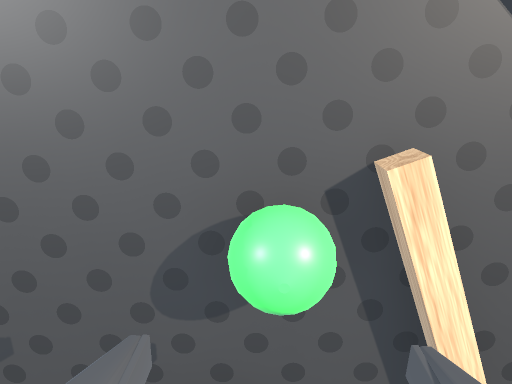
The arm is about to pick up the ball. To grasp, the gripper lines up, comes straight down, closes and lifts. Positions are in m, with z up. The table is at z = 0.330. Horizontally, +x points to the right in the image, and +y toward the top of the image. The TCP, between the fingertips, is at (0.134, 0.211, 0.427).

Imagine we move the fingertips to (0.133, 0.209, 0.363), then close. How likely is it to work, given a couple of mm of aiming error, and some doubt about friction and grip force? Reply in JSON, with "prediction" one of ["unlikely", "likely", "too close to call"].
{"prediction": "likely"}
